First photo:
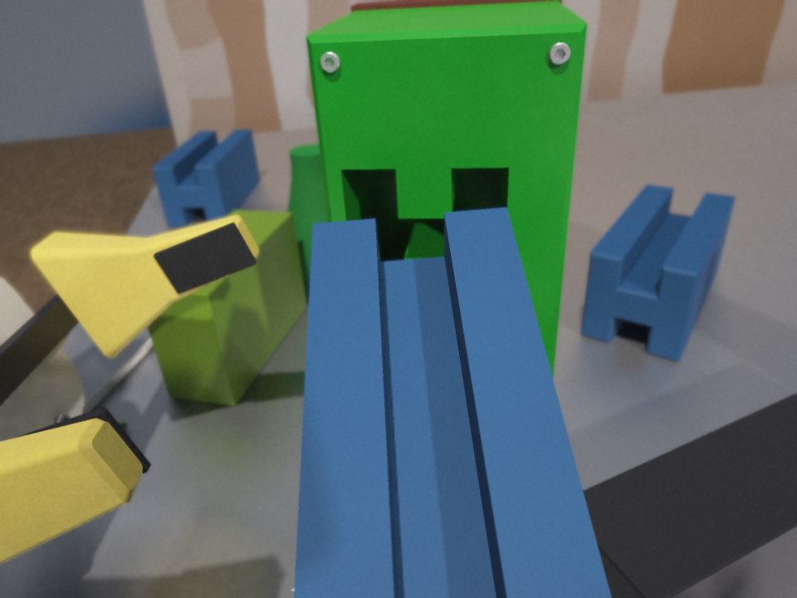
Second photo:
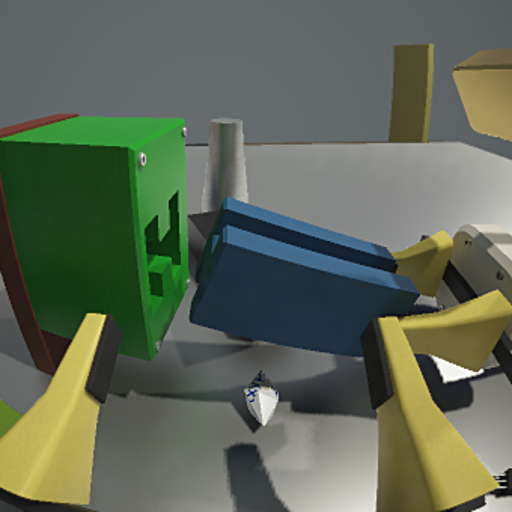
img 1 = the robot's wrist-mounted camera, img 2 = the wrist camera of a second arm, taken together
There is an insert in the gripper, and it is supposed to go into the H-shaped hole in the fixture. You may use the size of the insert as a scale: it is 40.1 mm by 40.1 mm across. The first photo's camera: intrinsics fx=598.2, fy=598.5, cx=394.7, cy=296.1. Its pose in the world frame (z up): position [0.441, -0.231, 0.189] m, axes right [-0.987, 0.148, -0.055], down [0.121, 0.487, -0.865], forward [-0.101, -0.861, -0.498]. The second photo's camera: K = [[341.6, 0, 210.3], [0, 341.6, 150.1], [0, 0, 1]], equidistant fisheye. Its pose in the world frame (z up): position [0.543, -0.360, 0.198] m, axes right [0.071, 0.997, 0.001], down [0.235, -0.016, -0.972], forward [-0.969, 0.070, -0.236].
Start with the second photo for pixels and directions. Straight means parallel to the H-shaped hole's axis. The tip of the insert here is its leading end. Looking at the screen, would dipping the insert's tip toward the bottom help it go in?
Yes
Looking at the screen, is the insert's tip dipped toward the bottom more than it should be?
No
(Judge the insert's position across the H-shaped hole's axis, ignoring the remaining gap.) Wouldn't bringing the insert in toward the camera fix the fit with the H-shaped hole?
No
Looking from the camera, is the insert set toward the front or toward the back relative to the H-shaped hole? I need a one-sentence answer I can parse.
It is set toward the front.
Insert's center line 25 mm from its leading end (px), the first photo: [422, 366]
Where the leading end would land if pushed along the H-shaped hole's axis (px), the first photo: [420, 243]
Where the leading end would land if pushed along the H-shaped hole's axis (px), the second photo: [164, 251]
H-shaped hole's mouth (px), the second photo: [165, 250]
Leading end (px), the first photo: [413, 277]
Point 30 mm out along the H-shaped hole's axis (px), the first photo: [414, 304]
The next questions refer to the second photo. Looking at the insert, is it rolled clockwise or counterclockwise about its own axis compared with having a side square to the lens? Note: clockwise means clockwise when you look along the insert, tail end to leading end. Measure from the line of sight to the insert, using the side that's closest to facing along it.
Counterclockwise
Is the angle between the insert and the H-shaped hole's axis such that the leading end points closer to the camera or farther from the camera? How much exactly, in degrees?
18.4 degrees closer
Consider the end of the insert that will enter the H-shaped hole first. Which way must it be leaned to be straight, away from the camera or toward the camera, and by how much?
Away from the camera, 18.4°
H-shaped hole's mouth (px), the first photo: [425, 245]
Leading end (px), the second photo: [207, 256]
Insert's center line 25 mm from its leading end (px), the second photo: [263, 273]
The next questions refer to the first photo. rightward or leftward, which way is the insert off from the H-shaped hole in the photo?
leftward
